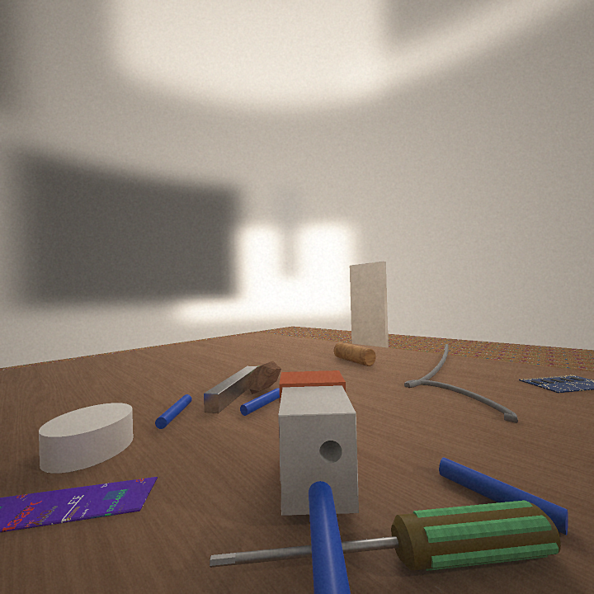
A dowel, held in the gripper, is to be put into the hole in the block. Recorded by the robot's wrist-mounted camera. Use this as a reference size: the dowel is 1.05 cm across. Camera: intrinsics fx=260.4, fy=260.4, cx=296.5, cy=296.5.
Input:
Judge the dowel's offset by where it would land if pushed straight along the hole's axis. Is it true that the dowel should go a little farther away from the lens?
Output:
No

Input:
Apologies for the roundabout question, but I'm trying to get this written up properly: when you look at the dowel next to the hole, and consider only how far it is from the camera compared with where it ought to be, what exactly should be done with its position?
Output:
Move it closer to the camera

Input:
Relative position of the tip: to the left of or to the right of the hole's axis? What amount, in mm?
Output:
7.8 mm left

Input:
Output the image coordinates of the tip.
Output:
(320, 493)

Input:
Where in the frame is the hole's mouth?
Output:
(330, 451)

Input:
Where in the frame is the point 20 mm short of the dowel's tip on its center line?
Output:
(325, 534)

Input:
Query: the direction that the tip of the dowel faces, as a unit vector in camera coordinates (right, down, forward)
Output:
[0.00, 0.00, 1.00]

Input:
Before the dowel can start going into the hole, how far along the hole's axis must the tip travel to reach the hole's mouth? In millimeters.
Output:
10.9 mm

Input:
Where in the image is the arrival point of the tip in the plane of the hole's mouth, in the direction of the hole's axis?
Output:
(318, 475)
